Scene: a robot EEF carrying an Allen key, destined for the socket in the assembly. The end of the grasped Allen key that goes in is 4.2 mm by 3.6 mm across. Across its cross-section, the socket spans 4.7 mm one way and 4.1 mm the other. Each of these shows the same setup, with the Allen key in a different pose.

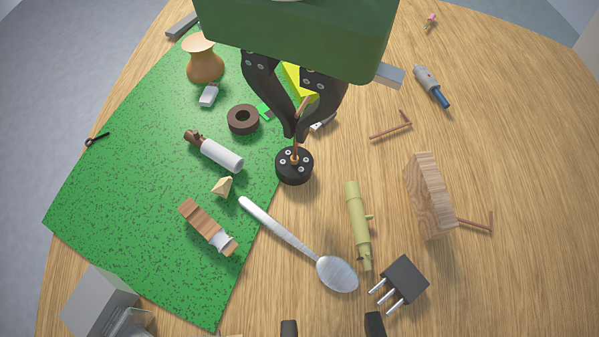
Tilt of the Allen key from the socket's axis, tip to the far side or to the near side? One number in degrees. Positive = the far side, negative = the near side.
0
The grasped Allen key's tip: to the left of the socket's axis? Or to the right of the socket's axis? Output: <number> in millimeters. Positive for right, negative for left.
0
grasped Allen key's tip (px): [294, 157]
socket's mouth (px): [294, 157]
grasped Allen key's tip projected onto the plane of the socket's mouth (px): [294, 157]
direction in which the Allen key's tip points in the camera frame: [-0.05, 0.50, 0.86]

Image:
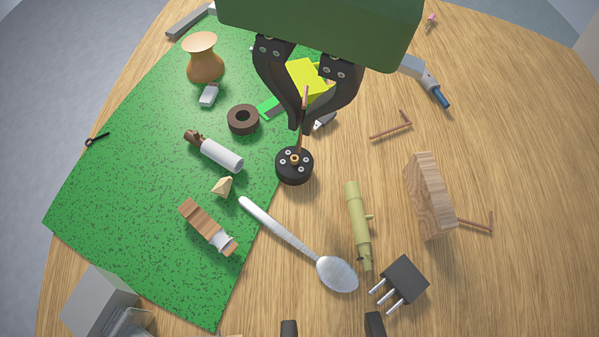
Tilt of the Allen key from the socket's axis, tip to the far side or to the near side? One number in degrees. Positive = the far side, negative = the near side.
-1
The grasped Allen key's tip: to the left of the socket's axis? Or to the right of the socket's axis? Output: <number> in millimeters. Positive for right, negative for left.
+3
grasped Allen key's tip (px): [298, 151]
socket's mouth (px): [294, 157]
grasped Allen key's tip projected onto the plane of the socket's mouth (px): [298, 157]
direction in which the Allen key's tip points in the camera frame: [-0.07, 0.52, 0.85]

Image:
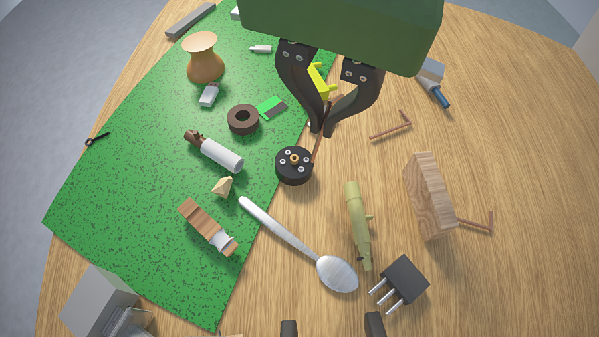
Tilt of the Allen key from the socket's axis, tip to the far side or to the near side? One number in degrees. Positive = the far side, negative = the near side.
-20
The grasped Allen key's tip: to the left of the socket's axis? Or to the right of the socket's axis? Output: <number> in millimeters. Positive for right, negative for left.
+16
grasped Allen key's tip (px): [311, 161]
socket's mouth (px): [294, 157]
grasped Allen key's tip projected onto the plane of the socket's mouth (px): [310, 166]
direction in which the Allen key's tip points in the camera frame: [-0.22, 0.74, 0.63]

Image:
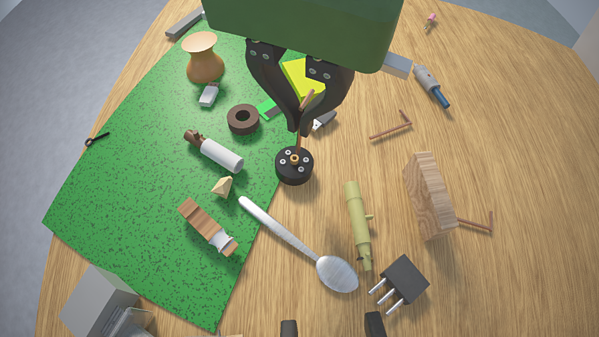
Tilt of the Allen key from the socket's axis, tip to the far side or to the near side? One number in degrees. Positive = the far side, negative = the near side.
-1
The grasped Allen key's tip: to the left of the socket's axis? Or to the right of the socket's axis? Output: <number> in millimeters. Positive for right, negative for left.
+3
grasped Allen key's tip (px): [297, 152]
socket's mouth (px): [294, 157]
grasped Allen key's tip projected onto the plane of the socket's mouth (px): [297, 156]
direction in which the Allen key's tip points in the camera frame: [-0.06, 0.51, 0.86]

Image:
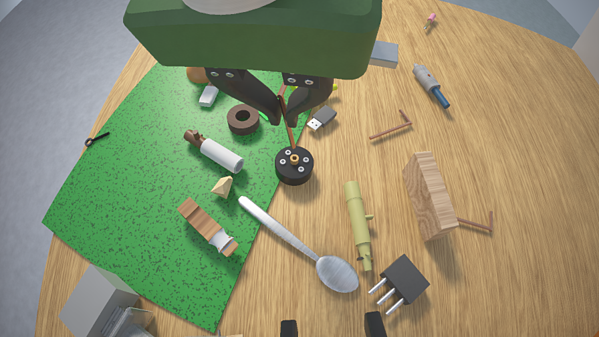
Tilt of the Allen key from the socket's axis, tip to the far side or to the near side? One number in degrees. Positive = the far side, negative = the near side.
-3
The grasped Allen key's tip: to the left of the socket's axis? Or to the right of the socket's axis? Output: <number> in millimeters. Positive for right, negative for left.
-1
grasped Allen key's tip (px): [293, 147]
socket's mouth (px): [294, 157]
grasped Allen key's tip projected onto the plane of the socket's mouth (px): [292, 160]
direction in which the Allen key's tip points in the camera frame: [0.14, 0.55, 0.82]

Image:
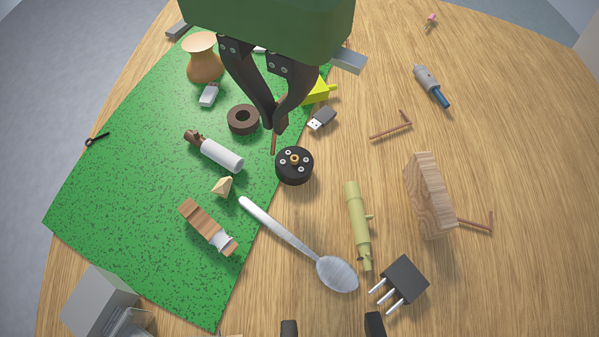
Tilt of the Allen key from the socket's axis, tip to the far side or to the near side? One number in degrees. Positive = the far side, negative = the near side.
-9
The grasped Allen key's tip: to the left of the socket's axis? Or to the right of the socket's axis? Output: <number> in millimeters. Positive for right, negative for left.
-21
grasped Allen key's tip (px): [272, 154]
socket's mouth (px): [294, 157]
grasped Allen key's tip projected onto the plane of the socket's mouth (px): [272, 155]
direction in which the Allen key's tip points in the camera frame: [-0.14, 0.63, 0.76]
